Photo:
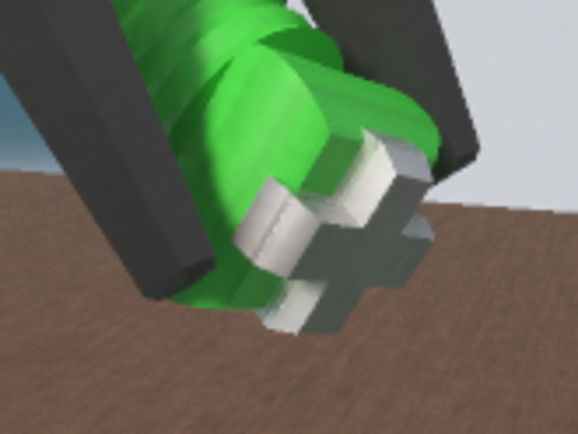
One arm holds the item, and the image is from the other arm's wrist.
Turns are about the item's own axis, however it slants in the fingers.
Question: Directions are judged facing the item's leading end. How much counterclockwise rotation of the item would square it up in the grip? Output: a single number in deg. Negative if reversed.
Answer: 30
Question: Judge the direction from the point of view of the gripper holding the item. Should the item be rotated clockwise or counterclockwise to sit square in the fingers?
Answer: Clockwise
